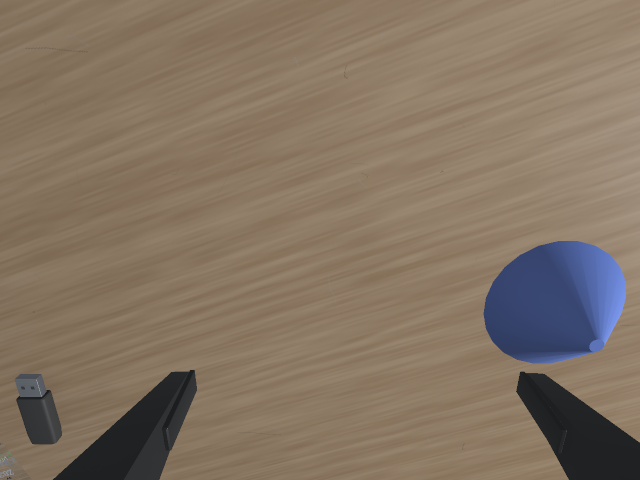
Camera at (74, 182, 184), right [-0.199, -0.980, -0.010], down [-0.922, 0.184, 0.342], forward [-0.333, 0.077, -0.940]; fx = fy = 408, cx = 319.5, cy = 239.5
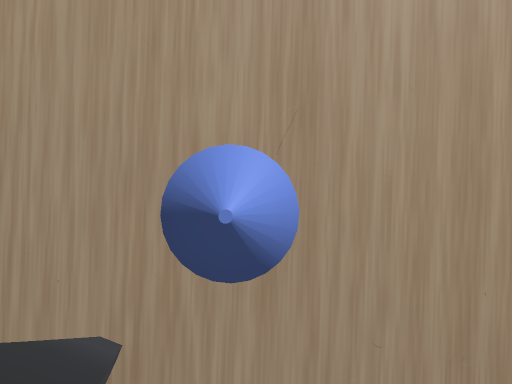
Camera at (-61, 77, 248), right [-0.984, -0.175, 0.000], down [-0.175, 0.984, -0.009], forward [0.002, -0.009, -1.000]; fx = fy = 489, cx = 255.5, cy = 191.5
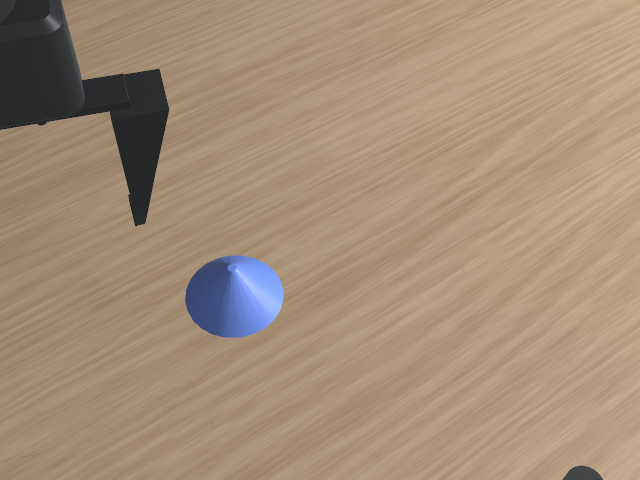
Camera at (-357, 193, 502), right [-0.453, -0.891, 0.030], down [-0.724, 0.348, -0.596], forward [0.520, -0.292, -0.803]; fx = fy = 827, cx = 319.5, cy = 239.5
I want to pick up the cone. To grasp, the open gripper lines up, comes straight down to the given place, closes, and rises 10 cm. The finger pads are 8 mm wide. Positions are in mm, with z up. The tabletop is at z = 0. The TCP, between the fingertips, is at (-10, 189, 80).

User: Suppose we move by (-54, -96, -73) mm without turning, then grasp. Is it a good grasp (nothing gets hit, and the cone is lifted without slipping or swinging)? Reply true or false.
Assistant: false

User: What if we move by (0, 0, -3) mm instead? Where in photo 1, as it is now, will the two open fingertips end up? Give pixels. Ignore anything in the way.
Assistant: (199, 373) and (514, 375)

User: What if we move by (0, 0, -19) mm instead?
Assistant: (212, 344) and (493, 345)

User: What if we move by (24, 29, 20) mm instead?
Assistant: (32, 374) and (429, 376)
